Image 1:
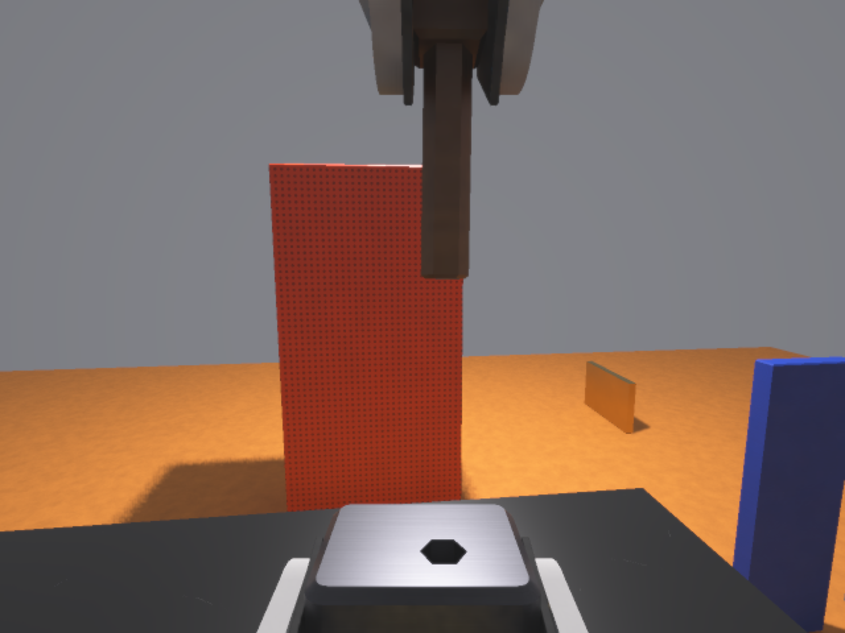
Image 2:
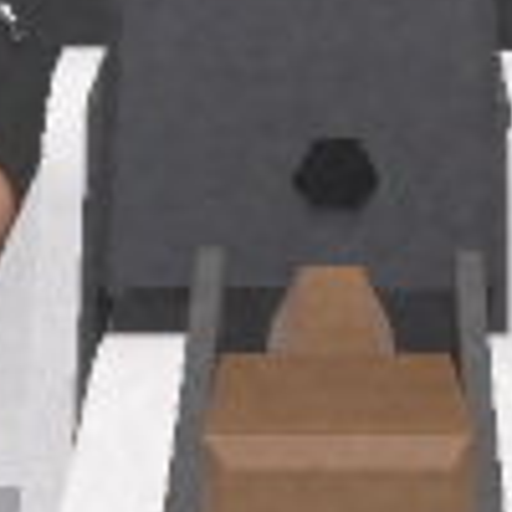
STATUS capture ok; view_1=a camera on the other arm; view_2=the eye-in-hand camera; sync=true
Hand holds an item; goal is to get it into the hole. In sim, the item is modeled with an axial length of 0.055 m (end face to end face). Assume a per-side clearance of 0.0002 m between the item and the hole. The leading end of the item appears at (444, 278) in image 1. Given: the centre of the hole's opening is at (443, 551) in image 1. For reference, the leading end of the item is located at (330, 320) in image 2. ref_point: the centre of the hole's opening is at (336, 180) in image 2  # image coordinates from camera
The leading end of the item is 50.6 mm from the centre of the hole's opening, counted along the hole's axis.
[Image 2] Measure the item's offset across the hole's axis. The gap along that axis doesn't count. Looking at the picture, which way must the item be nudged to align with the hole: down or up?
Up
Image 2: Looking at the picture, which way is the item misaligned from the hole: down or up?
Down
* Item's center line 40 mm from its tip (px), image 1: (448, 42)
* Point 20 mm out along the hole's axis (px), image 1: (443, 446)
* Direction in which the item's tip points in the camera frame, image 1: [-0.01, 1.00, 0.05]
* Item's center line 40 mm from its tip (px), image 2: (333, 489)
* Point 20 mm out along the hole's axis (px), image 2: (334, 217)
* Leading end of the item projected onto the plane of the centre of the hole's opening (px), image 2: (335, 198)
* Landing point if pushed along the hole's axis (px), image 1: (443, 556)
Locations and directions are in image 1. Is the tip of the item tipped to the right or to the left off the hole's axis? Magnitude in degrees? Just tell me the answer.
Left, 1°
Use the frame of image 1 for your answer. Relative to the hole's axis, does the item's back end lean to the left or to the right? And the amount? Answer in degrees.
Right, 1°
